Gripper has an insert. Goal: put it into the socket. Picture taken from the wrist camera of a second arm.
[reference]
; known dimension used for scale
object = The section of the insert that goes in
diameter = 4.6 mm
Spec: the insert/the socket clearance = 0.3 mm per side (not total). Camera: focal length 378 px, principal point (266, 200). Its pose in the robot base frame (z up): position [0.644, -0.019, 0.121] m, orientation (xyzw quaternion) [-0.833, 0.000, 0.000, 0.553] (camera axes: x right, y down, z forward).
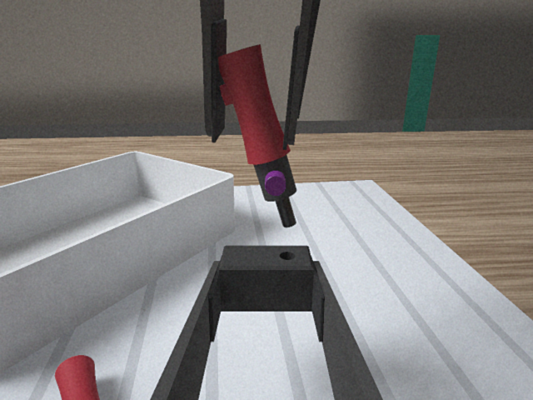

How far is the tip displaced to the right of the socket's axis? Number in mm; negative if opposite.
1
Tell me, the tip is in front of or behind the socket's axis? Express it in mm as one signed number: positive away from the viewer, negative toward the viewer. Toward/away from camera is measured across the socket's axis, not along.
1
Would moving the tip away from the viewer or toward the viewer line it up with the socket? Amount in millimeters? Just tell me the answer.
Toward, 1 mm
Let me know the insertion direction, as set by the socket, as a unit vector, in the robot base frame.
[0.00, -0.01, -1.00]
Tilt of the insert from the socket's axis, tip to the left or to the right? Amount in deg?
Right, 16.9 degrees
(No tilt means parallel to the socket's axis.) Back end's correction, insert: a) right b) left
a
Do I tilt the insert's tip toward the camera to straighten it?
No.
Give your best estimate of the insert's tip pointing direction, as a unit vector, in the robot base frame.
[0.29, -0.06, -0.96]
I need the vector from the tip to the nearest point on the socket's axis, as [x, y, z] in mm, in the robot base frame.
[-0.6, -1.1, 0.0]
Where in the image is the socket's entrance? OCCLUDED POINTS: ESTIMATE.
(287, 255)
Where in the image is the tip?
(289, 224)
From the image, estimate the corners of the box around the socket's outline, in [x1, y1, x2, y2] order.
[279, 251, 295, 259]
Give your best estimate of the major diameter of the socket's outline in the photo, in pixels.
16 px
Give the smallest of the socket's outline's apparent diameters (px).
8 px
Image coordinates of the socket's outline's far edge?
(287, 251)
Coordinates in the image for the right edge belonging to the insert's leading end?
(296, 222)
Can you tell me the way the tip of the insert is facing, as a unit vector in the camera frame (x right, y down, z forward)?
[0.29, 0.90, 0.32]
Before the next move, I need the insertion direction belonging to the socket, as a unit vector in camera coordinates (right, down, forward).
[0.00, 0.93, 0.38]
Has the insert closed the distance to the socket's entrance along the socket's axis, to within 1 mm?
No
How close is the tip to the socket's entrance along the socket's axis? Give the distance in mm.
11 mm
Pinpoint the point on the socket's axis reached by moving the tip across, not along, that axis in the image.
(287, 225)
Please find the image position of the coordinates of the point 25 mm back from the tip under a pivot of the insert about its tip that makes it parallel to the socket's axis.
(291, 148)
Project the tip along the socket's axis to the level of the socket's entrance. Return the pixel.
(288, 254)
